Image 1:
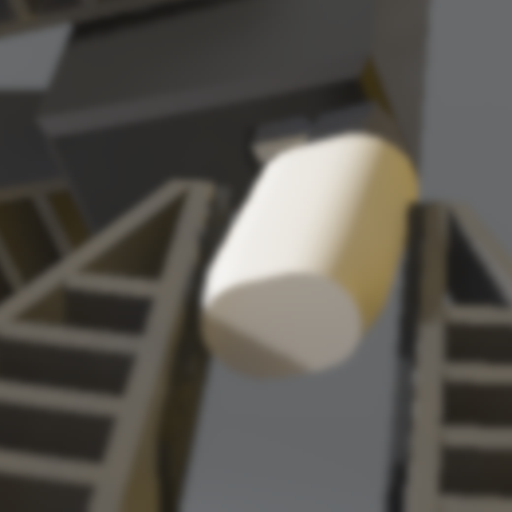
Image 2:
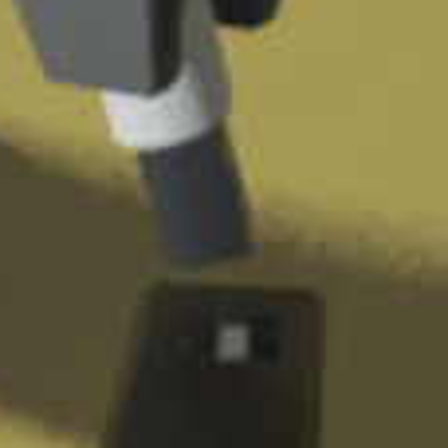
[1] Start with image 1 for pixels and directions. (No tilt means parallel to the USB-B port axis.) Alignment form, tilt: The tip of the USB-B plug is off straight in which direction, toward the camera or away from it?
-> The tip is off straight by 14° away from the camera.

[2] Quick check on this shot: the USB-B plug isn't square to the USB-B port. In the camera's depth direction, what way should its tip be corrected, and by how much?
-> Toward the camera, 14°

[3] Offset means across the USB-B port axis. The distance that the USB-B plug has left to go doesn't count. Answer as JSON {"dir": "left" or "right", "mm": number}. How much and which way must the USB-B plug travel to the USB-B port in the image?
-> {"dir": "left", "mm": 6.7}

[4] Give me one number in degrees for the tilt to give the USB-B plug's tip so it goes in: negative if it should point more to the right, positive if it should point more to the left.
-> +7°

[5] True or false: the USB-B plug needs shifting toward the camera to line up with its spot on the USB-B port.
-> False

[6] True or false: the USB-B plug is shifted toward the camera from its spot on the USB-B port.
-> True

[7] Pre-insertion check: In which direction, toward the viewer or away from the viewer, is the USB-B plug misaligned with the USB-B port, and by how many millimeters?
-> Toward the viewer, 5.7 mm
